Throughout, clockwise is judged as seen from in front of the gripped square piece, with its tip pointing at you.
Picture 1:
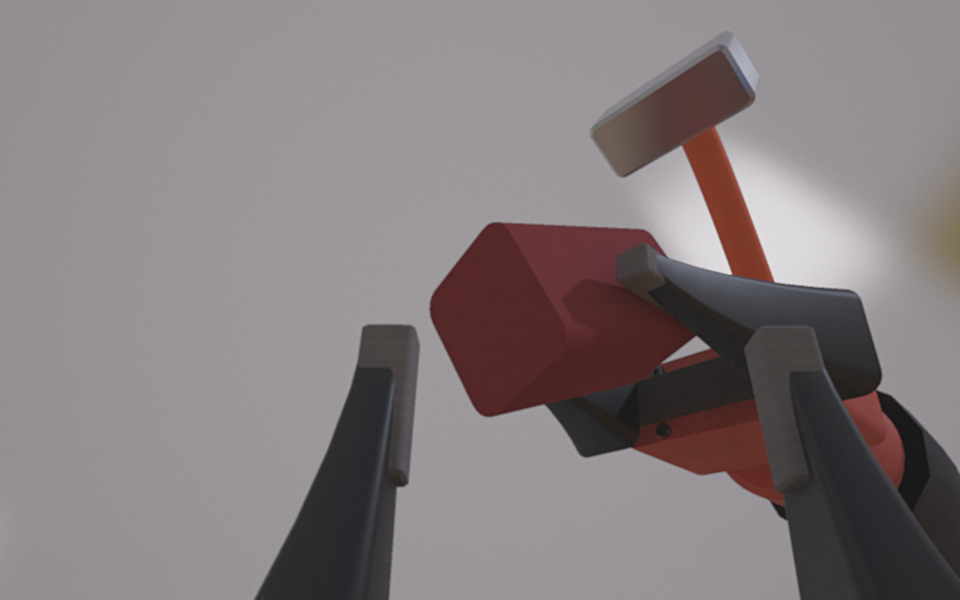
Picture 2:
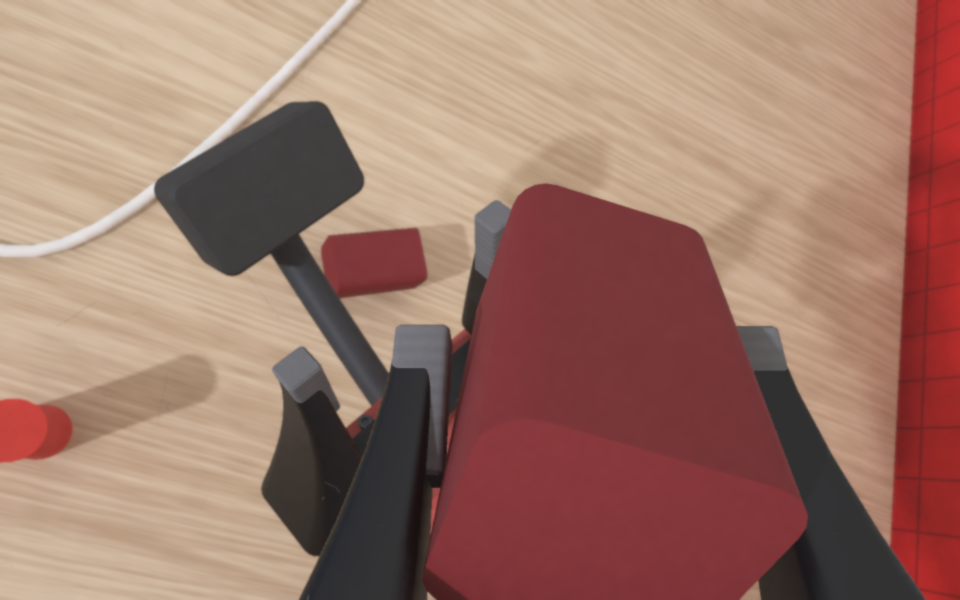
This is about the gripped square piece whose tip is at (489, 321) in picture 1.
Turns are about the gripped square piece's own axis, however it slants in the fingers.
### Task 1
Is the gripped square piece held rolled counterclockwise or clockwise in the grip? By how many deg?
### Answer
17° counterclockwise
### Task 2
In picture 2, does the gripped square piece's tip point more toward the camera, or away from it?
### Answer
away
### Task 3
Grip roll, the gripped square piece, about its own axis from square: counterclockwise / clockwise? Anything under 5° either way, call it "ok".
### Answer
counterclockwise
